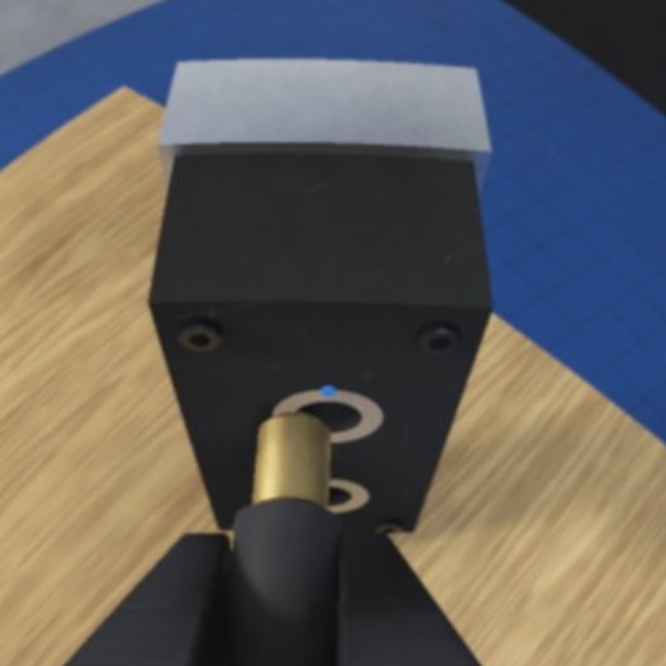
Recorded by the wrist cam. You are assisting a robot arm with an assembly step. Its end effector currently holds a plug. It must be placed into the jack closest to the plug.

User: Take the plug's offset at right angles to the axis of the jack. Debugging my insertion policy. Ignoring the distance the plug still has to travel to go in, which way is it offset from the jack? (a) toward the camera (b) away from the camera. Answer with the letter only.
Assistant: a

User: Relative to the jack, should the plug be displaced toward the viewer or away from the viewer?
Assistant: Away from the viewer

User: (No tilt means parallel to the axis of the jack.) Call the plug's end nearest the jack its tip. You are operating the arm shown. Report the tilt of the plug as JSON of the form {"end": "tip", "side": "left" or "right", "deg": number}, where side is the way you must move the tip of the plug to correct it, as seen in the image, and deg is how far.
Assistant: {"end": "tip", "side": "left", "deg": 2.1}

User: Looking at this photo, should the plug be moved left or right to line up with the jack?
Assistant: It should be moved right.
